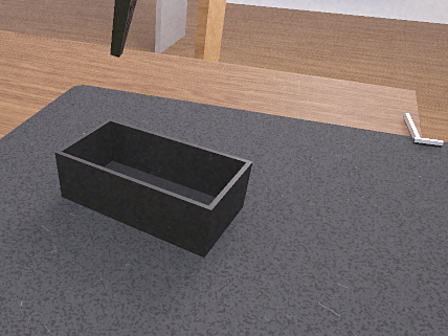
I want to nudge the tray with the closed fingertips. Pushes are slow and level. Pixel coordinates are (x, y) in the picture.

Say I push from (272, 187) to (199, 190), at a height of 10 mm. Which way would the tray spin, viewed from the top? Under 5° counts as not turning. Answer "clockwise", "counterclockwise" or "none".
clockwise
